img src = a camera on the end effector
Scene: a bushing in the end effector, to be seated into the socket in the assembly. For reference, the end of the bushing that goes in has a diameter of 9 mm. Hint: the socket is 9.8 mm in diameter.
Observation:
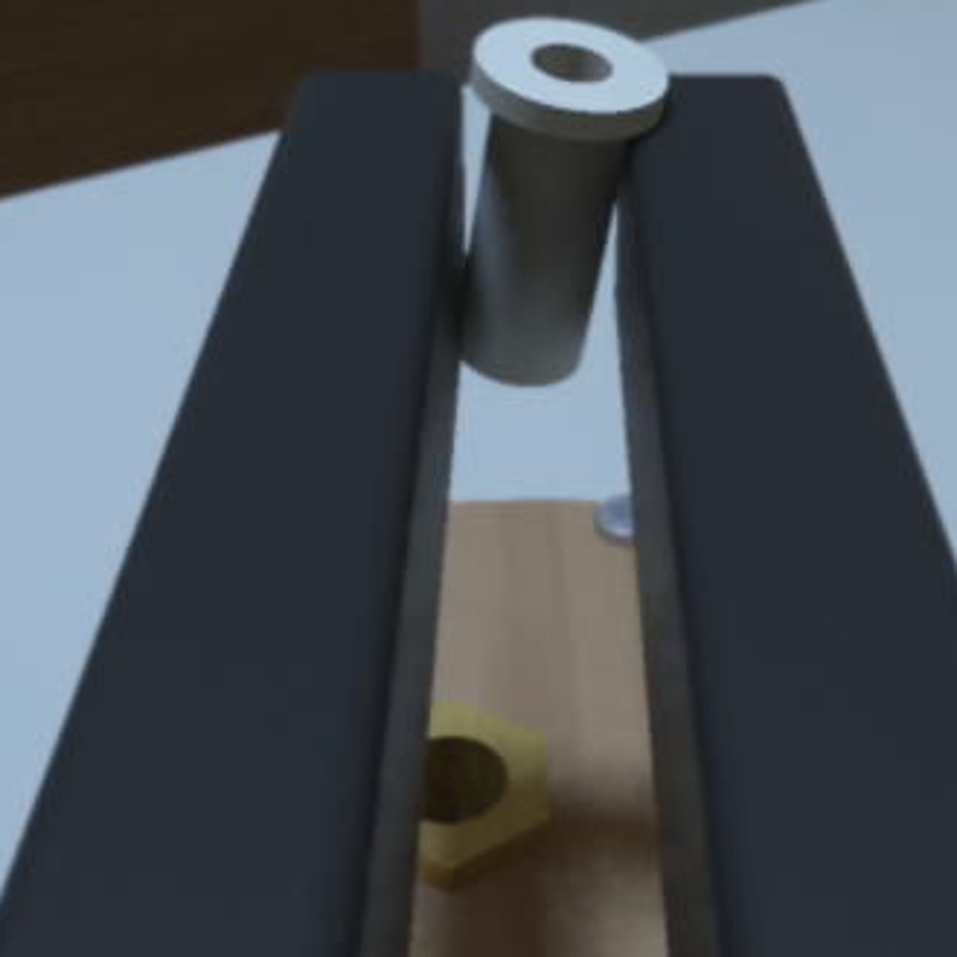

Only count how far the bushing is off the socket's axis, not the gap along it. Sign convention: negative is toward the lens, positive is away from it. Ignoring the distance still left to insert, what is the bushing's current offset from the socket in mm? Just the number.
-4.4
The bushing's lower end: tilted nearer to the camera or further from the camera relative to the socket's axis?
further
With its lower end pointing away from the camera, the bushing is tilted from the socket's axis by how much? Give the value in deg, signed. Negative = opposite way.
+6
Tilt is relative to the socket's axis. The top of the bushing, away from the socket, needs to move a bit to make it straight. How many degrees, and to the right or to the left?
9° to the left
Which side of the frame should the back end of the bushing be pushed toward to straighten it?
Left
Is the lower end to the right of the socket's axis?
yes
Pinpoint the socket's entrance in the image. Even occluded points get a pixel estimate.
(449,778)
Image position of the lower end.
(518,346)
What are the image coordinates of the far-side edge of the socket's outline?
(450,735)
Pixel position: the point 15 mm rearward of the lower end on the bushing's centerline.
(553,160)
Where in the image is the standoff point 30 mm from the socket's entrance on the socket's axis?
(442,484)
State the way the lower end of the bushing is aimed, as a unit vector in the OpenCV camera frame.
[-0.16, 0.84, 0.52]
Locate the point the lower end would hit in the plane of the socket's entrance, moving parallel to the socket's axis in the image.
(518,817)
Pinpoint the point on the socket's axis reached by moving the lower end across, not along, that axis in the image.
(437,315)
